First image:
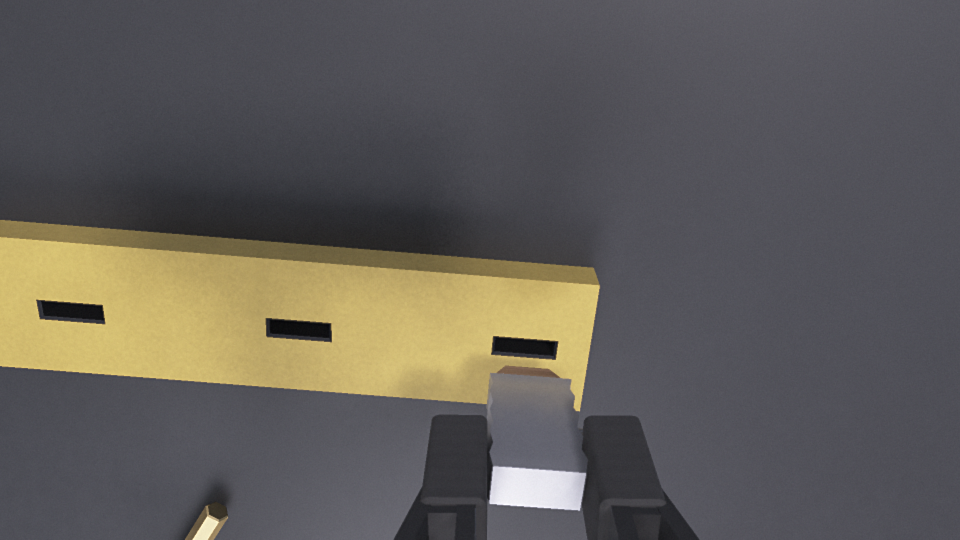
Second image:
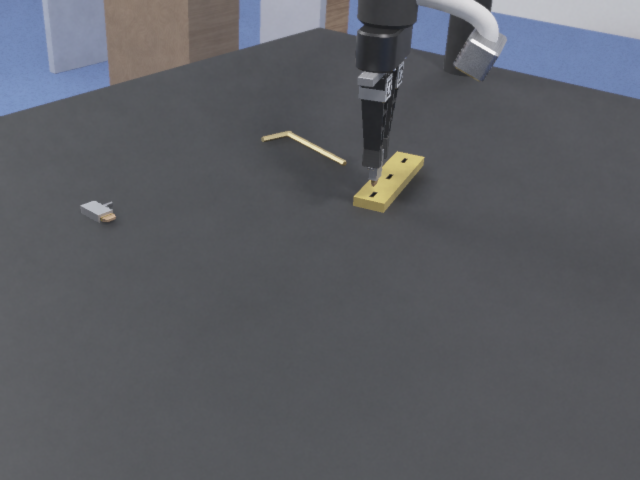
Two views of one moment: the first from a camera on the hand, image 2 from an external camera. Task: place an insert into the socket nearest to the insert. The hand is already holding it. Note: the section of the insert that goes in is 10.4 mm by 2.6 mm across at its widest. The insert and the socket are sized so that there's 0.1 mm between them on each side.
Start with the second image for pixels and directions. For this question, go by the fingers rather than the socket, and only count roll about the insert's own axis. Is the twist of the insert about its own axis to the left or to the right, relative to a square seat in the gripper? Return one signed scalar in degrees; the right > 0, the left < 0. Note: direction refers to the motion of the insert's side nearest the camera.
-5

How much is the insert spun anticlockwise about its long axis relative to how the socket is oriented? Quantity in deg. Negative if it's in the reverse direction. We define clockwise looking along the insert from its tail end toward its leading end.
0
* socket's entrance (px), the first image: (524, 348)
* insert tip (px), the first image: (526, 371)
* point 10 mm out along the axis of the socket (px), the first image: (527, 377)
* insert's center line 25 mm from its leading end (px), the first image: (535, 468)
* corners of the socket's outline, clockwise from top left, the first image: (495, 338), (555, 343), (553, 357), (494, 352)
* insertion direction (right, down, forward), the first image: [0.02, -0.38, 0.92]
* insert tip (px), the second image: (374, 185)
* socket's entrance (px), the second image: (373, 194)
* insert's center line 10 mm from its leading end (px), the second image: (375, 173)
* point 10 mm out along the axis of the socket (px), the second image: (374, 183)
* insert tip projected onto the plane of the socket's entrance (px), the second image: (373, 194)
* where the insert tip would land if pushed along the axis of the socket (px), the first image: (524, 347)
